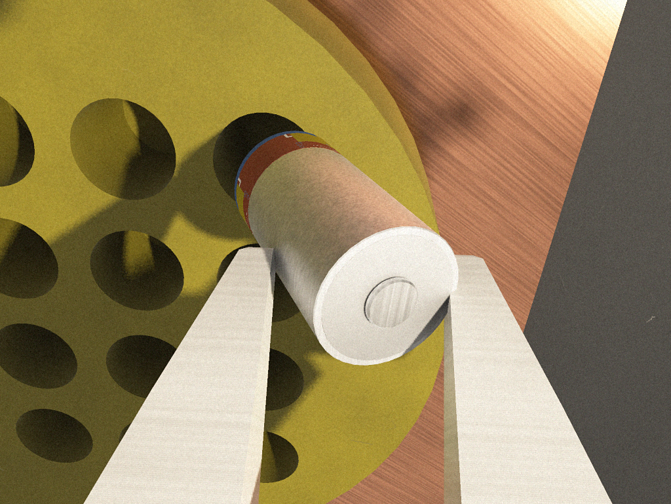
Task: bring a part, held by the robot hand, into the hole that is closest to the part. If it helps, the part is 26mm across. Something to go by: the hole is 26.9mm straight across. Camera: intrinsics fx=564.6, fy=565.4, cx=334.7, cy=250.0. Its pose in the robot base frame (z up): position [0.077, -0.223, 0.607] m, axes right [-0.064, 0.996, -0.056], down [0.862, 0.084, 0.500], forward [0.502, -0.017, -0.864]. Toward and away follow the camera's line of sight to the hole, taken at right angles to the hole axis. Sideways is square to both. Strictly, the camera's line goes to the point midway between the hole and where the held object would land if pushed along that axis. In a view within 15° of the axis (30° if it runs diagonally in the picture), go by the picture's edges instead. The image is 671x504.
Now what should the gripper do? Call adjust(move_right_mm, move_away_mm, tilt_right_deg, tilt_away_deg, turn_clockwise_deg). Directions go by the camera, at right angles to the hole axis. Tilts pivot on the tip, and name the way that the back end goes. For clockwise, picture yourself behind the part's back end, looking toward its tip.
adjust(-7.0, 3.3, -24, 10, 0)
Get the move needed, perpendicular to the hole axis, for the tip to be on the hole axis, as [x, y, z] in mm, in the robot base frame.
[1.0, -7.7, 0.0]
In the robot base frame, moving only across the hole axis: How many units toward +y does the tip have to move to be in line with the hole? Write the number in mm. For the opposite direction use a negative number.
-7.7
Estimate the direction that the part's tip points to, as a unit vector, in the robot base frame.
[0.03, -0.44, -0.90]
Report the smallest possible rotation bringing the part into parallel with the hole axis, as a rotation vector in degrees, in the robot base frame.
[26, 2, 0]
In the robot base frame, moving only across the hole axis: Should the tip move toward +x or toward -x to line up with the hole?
+x
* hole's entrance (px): (265, 165)
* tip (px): (289, 185)
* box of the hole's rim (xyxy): [213, 112, 318, 213]
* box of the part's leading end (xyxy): [234, 130, 341, 236]
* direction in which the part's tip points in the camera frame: [-0.39, -0.46, 0.80]
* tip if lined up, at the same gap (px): (256, 186)
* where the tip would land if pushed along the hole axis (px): (296, 163)
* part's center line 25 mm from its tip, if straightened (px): (273, 237)
